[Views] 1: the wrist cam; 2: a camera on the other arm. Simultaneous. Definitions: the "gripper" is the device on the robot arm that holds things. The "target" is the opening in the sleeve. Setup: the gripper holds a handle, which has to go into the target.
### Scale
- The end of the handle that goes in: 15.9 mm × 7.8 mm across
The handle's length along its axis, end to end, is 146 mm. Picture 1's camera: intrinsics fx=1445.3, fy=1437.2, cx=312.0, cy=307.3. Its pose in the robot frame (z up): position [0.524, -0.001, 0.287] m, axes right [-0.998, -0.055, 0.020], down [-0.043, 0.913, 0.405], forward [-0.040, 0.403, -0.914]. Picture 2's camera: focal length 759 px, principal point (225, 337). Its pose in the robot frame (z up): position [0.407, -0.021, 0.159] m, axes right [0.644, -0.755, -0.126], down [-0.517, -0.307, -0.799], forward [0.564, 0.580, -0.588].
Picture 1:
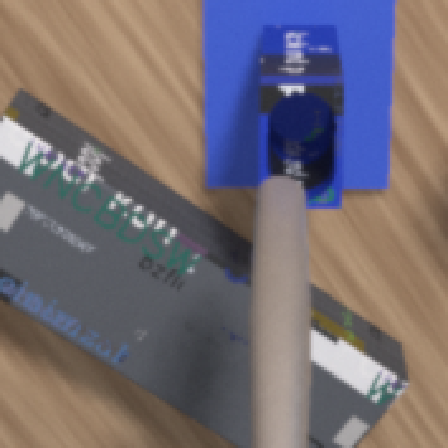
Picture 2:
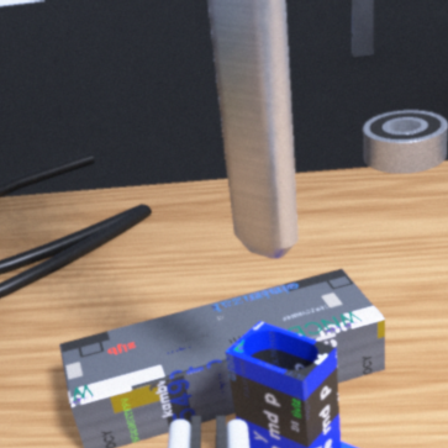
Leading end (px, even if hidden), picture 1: (280, 216)
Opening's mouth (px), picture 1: (301, 147)
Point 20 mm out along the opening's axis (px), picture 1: (303, 185)
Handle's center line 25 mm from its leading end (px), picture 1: (280, 272)
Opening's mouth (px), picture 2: (280, 349)
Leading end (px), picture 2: (266, 250)
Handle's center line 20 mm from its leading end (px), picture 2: (260, 168)
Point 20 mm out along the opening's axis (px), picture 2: (272, 279)
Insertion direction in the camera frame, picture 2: [0.13, 0.80, 0.59]
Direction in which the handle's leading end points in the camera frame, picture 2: [0.11, 0.79, 0.60]
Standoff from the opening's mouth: 25 mm
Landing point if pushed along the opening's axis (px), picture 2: (276, 337)
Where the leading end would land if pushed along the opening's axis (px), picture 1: (280, 167)
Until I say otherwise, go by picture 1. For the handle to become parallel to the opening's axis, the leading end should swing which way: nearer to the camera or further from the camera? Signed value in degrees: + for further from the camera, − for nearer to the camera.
-1
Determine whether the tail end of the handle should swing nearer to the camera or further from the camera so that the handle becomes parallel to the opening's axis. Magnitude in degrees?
Further, 1 degree
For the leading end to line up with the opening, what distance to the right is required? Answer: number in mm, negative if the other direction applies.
4
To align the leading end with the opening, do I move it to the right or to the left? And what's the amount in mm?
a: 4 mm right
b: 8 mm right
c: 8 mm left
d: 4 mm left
a
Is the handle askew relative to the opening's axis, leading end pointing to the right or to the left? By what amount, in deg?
0 degrees
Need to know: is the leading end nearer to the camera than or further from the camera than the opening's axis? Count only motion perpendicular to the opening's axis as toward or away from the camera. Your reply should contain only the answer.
Further
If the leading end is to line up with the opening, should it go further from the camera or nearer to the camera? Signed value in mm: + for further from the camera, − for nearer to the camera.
-3
